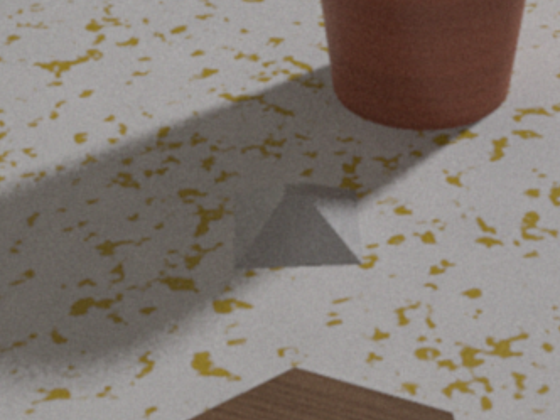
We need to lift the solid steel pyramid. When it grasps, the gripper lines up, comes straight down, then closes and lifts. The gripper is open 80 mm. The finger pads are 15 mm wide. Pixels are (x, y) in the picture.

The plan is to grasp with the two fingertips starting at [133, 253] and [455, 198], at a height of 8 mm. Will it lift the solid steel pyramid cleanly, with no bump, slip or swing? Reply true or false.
false
